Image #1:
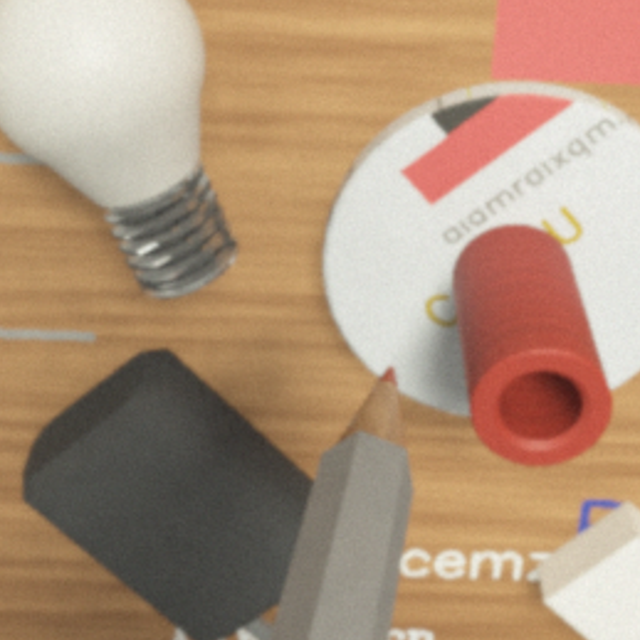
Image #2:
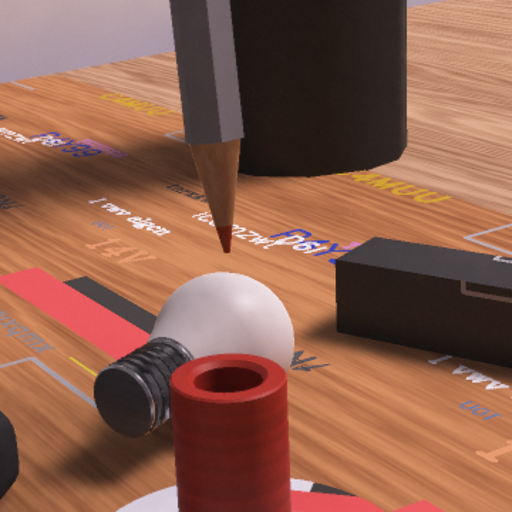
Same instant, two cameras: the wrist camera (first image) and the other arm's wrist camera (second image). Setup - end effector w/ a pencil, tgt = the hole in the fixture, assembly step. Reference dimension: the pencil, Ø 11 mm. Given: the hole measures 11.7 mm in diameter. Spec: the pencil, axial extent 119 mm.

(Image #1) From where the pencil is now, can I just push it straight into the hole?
Not yet. Tilt the pencil's back end 8.4 degrees right and 3.2 degrees away from the camera, pivoting on its leading end. Shift the pencil 18.8 mm right and 18.8 mm away from the camera. Then push it straight in.
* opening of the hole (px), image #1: (541, 410)
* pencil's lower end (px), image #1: (390, 369)
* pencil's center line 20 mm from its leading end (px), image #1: (368, 467)
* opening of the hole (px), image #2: (227, 375)
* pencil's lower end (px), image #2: (227, 252)
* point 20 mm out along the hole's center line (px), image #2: (221, 264)
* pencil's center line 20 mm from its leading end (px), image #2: (215, 144)
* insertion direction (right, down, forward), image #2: [0.08, 0.93, 0.36]
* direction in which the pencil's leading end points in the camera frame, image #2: [0.13, 0.97, 0.22]
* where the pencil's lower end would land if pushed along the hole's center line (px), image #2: (230, 317)
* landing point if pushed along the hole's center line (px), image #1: (388, 313)
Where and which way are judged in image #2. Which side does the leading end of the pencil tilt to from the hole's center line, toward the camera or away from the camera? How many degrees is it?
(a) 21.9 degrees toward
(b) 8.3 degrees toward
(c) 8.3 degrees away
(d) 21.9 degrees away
b
